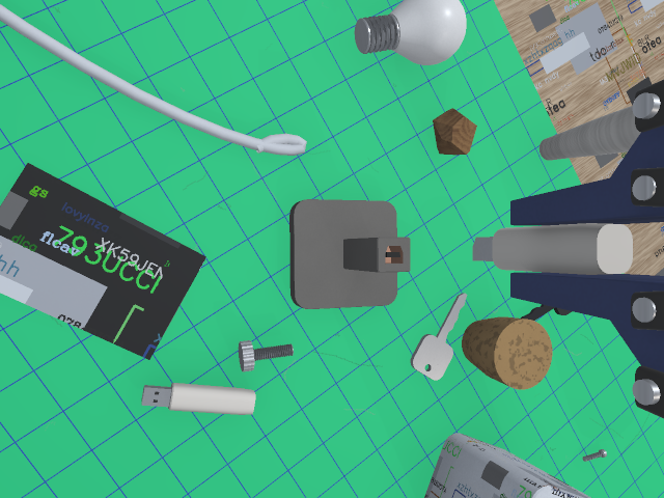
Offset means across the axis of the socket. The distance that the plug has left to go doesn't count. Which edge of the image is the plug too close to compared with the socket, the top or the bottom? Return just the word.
top

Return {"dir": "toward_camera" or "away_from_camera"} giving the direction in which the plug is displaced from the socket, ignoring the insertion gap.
{"dir": "toward_camera"}
